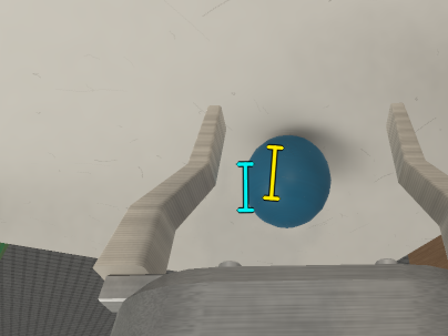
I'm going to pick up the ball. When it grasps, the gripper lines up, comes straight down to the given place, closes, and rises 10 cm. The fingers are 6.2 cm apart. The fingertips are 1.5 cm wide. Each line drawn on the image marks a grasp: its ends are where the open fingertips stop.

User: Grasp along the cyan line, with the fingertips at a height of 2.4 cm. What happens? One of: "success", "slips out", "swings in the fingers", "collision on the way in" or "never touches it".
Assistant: collision on the way in
